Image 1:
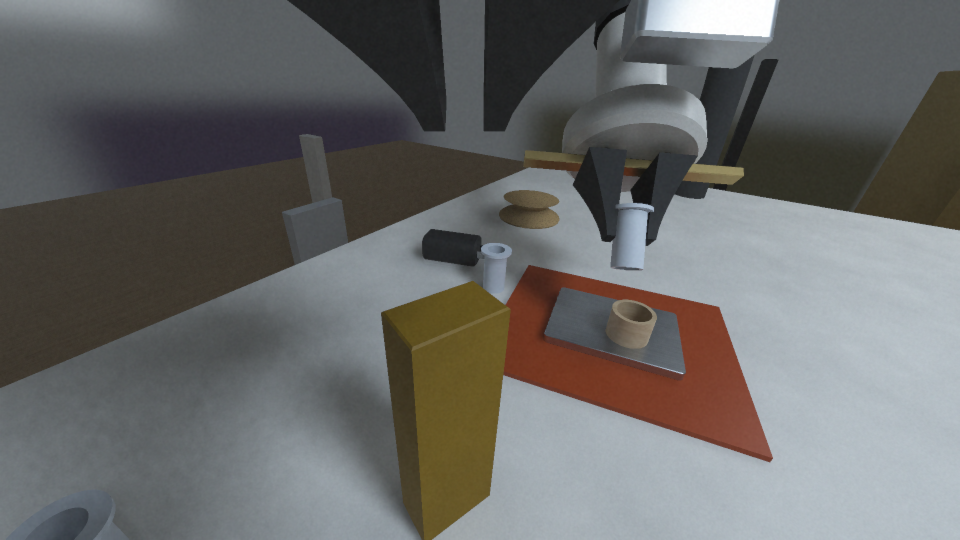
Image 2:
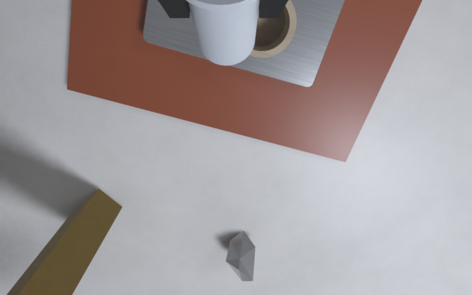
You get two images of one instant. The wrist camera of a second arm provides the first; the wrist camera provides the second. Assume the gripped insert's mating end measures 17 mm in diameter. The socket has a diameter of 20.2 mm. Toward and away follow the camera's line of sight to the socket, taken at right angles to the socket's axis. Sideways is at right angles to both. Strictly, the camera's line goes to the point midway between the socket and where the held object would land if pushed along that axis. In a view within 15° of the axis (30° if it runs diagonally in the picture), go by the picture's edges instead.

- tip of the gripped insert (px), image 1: (626, 268)
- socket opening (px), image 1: (634, 311)
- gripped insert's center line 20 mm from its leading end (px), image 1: (629, 233)
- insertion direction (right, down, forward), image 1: [-0.04, 0.87, 0.50]
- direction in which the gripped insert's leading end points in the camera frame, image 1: [-0.11, 0.99, -0.07]
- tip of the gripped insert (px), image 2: (226, 38)
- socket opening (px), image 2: (262, 23)
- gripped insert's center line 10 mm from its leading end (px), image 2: (225, 19)
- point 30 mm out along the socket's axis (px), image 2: (269, 30)
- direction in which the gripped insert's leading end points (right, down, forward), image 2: [0.00, 0.16, 0.99]
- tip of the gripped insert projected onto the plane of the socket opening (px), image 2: (229, 30)
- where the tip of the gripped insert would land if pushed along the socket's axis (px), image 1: (613, 311)

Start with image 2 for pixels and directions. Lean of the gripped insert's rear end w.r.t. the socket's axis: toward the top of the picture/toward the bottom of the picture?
up

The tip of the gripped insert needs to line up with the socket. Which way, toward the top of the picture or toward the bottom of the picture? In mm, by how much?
2 mm up

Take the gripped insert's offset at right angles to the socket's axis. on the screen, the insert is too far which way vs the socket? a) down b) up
a
